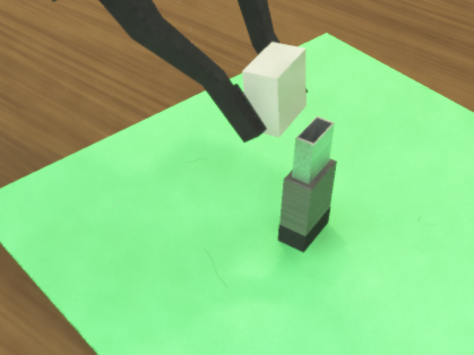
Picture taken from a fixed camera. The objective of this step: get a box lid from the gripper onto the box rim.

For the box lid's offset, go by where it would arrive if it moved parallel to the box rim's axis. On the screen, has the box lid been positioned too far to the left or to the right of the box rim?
It has been positioned too far to the left.
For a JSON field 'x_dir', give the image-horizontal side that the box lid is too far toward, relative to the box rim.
left
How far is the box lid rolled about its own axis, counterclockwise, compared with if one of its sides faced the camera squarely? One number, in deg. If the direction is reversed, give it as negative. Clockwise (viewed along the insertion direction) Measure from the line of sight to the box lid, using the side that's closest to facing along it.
-28
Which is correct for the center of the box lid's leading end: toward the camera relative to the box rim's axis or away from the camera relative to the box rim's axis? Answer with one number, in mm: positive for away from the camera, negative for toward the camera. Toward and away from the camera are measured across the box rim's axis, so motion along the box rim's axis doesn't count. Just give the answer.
0.2
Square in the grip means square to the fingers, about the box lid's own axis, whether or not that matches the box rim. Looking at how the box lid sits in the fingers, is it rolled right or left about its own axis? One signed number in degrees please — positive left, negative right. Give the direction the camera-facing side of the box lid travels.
-6
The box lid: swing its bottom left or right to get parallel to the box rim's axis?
left
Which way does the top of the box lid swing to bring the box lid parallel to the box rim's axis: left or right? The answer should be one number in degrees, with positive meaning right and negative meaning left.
6
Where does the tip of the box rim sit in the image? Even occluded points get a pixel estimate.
(315, 130)
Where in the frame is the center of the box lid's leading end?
(276, 118)
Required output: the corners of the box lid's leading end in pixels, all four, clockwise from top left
(274, 99), (306, 106), (279, 138), (246, 129)
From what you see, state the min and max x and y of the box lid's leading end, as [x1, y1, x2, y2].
[246, 99, 306, 138]
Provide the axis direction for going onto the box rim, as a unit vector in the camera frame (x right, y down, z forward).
[0.00, 0.73, 0.68]
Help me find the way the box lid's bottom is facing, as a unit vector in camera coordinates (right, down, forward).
[0.09, 0.77, 0.63]
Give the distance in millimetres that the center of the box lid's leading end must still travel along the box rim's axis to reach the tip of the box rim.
4.6 mm
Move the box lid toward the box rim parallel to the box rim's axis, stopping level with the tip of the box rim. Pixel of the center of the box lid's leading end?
(276, 126)
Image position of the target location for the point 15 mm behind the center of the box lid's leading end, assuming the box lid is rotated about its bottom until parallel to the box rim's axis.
(279, 88)
